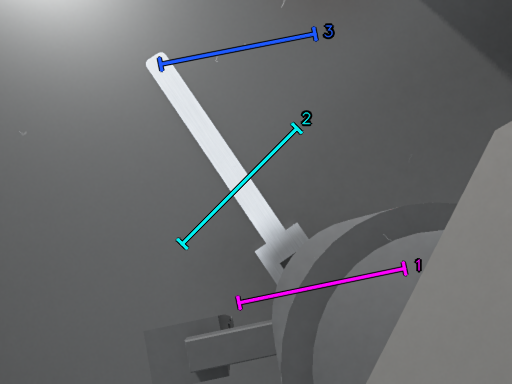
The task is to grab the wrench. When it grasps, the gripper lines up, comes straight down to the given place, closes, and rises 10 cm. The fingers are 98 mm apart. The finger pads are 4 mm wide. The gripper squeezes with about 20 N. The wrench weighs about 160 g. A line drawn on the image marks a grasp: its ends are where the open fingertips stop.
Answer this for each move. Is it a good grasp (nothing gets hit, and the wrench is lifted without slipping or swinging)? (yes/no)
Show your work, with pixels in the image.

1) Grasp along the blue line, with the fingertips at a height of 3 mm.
Open fingertips: (160, 64) and (314, 33)
Way in: a finger hits the wrench at (157, 58).
Answer: no
